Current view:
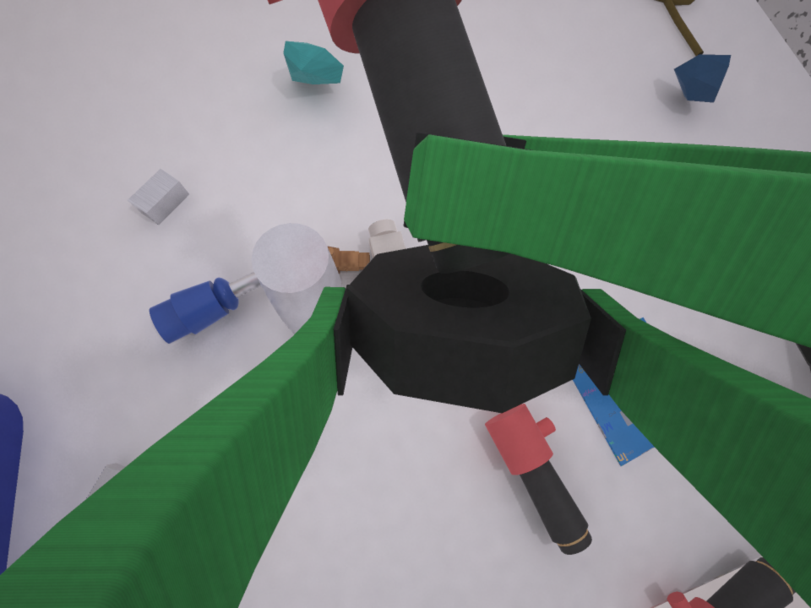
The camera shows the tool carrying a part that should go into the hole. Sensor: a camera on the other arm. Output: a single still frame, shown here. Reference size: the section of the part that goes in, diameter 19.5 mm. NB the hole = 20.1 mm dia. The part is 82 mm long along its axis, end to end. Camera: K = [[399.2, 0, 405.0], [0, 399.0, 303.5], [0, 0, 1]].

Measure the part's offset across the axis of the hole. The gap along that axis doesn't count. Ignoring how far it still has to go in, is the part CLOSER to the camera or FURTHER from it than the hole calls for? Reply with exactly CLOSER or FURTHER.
CLOSER

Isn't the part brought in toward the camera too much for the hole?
Yes

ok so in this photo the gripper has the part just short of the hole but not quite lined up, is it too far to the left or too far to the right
too far to the right

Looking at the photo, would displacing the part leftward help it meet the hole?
Yes

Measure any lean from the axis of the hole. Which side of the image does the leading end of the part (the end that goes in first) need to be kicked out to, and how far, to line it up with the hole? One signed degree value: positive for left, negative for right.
24°

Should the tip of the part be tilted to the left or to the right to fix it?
The tip should be tilted to the left.

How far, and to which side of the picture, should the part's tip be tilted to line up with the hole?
24° to the left

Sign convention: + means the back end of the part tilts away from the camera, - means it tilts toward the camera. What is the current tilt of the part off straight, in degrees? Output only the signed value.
+13
